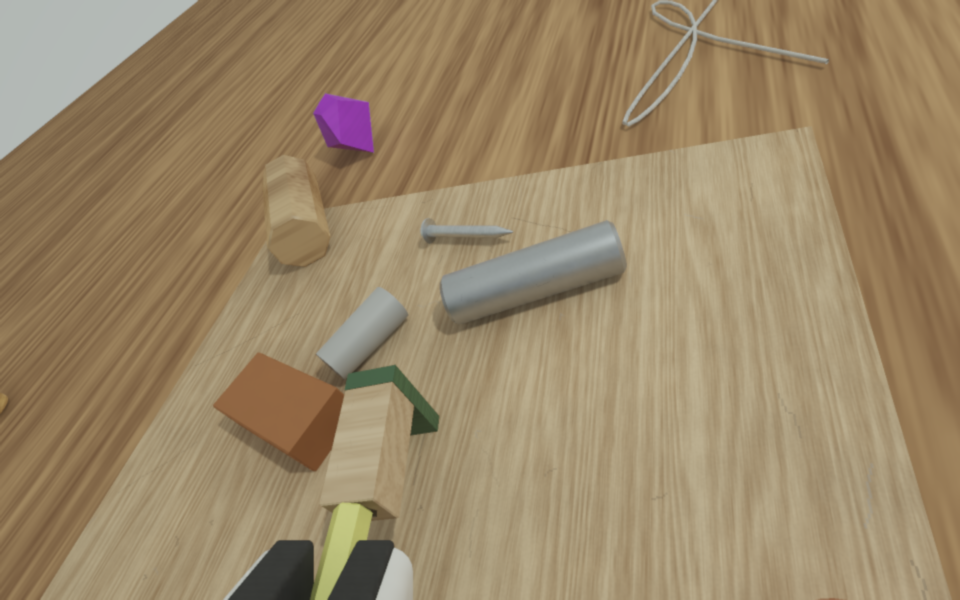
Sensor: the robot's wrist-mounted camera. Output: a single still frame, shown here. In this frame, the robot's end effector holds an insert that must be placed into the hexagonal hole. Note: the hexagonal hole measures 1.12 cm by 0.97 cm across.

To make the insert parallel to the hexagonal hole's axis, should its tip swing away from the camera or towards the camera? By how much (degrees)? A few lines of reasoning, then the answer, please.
If it were straight, the insert would be seen about 72° from end-on
It's seen about 69° from end-on
Its back end leans 72 - 69 = 3° towards the camera, so its tip points away from the camera
Answer: 3° towards

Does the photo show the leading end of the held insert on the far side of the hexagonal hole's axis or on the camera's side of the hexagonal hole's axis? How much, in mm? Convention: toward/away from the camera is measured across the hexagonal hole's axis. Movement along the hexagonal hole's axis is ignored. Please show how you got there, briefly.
Tip at (353, 509), hexagonal hole at (359, 512)
Gap along the axis ≈ 0.5 mm
Pushed straight in, it lands at (353, 507)
Its miss has a component of 3.9 px towards the camera
Scale that way ≈ 1.22 px/mm
Offset = 3.9 / 1.22 = 3.2 mm
Answer: 3.2 mm to the camera's side

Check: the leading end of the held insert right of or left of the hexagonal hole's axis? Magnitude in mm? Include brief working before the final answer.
Tip at (353, 509), hexagonal hole at (359, 512)
Gap along the axis ≈ 0.5 mm
Pushed straight in, it lands at (353, 507)
Its miss has a component of 6.8 px left
Scale that way ≈ 3.6 px/mm
Offset = 6.8 / 3.6 = 1.9 mm
Answer: 1.9 mm left

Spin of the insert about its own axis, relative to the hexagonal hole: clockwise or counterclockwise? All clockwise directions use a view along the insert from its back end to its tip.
clockwise

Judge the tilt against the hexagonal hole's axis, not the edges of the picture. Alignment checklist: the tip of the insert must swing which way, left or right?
left
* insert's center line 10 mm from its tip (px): (344, 546)
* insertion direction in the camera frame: [0.03, -0.75, 0.66]
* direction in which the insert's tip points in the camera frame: [0.07, -0.71, 0.70]
